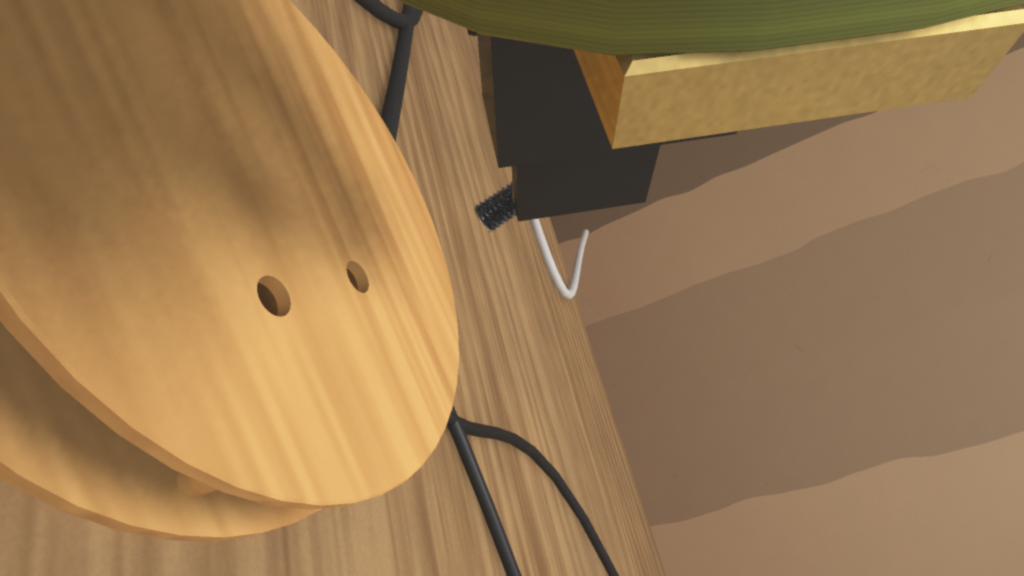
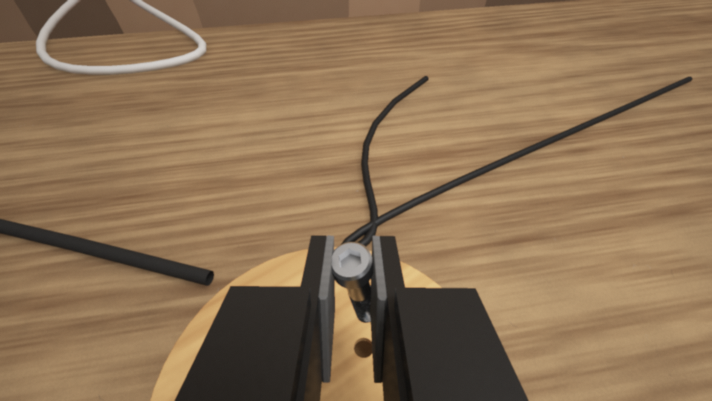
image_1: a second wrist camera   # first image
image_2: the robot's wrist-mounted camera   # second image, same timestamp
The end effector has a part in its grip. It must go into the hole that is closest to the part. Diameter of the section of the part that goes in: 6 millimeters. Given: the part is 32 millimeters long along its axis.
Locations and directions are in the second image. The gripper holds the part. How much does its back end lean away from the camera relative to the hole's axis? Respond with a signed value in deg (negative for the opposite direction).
-4
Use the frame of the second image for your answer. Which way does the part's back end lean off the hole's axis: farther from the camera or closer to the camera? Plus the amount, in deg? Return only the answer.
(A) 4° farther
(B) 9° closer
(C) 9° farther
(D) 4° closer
D
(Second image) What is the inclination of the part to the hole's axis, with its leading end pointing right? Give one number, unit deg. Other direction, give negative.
8
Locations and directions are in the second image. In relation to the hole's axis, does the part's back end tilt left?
yes
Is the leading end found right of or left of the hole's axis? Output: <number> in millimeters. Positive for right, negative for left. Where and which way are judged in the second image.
0.0
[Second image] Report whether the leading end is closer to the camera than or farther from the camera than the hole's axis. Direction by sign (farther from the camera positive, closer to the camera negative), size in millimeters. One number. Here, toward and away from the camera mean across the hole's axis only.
0.0
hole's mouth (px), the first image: (357, 276)
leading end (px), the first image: (482, 219)
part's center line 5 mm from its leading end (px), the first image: (505, 204)
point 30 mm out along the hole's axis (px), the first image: (491, 215)
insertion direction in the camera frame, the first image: [-0.89, 0.37, 0.28]
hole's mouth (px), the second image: (363, 347)
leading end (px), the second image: (366, 313)
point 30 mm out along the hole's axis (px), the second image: (366, 310)
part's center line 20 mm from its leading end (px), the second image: (357, 282)
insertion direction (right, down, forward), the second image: [0.00, 0.65, 0.76]
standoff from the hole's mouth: 28.1 mm
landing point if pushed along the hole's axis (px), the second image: (363, 347)
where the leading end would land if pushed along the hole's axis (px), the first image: (357, 276)
